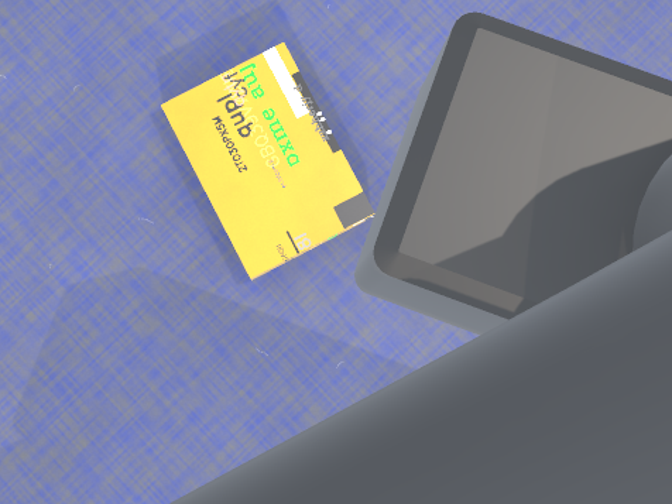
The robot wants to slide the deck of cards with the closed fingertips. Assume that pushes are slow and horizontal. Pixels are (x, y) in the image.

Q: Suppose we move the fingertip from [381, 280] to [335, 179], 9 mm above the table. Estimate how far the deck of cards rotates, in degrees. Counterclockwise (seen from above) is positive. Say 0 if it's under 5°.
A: 21
